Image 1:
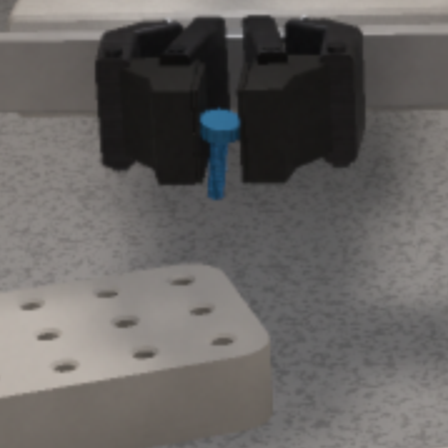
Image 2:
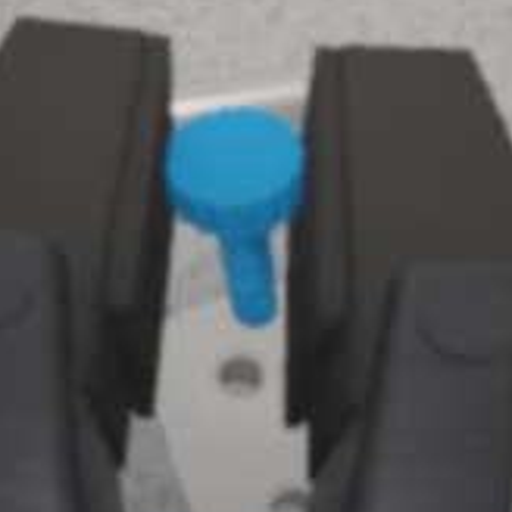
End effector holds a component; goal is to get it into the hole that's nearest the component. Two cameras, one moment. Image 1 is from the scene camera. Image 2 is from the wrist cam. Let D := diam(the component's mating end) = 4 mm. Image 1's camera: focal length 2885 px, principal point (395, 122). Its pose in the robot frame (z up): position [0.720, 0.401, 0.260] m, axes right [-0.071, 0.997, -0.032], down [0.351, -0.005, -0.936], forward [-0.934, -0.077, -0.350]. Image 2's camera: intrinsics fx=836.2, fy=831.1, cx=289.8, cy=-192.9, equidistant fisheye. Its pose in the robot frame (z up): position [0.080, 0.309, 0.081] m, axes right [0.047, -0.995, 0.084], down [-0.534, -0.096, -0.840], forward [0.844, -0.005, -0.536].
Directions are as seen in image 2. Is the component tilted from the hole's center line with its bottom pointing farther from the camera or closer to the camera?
Closer

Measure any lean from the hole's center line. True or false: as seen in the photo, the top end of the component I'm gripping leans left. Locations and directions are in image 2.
True

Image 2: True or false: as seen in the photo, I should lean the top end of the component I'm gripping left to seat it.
False

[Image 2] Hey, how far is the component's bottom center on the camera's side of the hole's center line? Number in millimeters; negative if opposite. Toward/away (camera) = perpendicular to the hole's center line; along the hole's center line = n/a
+5

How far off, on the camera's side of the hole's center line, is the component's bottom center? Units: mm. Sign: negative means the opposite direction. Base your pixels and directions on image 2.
+5

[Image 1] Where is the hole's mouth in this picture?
(221, 339)

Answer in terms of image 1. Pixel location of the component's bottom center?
(215, 195)

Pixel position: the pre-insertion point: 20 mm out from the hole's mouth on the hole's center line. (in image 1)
(217, 260)

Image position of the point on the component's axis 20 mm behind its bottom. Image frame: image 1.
(221, 120)

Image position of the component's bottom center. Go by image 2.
(255, 310)

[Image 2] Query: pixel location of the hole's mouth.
(241, 373)

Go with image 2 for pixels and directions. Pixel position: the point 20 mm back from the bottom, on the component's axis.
(233, 156)

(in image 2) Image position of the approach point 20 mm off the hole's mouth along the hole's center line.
(248, 314)

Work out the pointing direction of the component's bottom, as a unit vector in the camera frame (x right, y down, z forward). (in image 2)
[0.05, 0.92, 0.40]

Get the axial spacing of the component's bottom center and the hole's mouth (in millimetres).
34 mm

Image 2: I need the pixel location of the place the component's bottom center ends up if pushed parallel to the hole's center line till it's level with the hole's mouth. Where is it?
(240, 413)

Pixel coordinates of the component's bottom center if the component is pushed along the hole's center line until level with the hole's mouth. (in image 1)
(223, 329)
